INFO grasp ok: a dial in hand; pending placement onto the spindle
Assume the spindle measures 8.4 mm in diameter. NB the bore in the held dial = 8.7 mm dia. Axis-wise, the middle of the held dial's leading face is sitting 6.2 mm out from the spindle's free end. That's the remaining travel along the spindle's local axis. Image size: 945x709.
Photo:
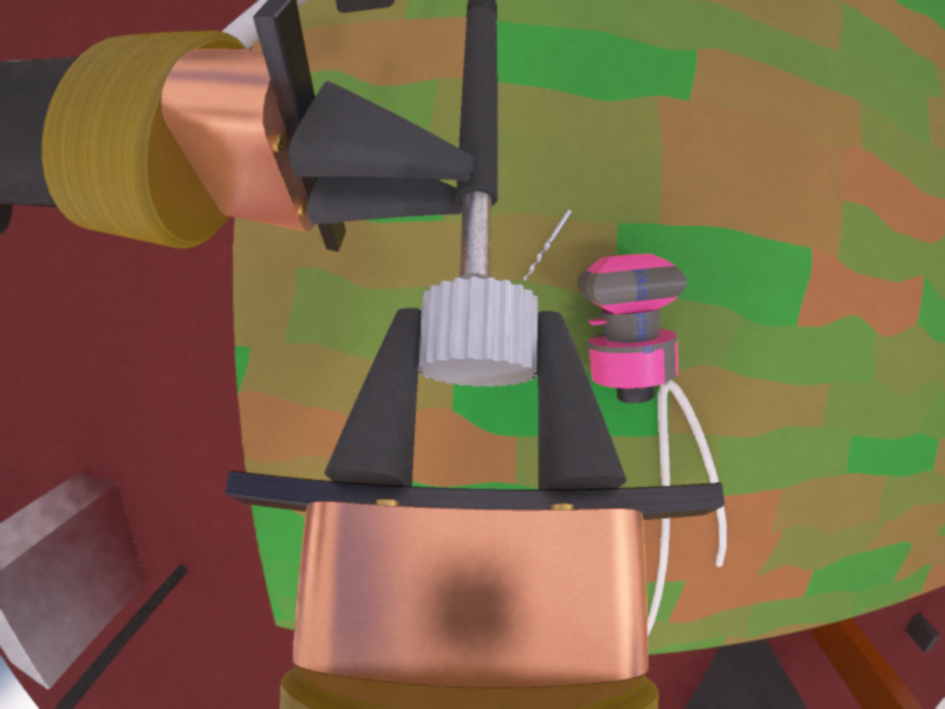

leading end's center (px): (480, 301)
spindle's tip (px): (474, 279)
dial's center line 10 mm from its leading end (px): (478, 337)
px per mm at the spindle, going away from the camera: 1.5
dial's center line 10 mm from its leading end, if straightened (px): (479, 338)
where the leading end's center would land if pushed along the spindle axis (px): (480, 279)
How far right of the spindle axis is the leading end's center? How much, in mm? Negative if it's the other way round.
1.6
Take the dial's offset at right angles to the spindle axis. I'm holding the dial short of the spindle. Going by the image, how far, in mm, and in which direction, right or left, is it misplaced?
1.6 mm, right
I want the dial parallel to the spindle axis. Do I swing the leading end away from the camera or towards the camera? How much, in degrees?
1° towards
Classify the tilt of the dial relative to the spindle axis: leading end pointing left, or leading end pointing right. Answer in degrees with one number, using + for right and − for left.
1
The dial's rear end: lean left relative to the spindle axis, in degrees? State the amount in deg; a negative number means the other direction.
1
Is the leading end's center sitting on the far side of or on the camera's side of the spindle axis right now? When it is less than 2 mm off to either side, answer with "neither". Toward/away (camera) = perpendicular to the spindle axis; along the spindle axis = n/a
neither
